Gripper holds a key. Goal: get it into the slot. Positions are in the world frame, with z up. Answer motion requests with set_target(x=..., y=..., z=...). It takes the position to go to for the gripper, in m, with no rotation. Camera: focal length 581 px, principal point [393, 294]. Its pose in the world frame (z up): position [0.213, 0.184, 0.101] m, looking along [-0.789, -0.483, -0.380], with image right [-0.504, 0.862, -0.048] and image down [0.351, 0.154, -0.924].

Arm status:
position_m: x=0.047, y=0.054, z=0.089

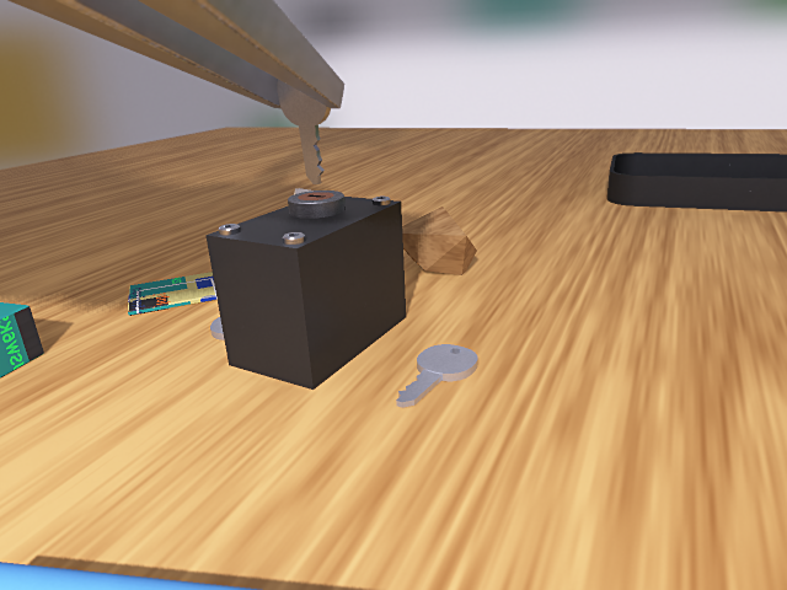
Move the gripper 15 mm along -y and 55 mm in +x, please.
set_target(x=0.102, y=0.039, z=0.089)
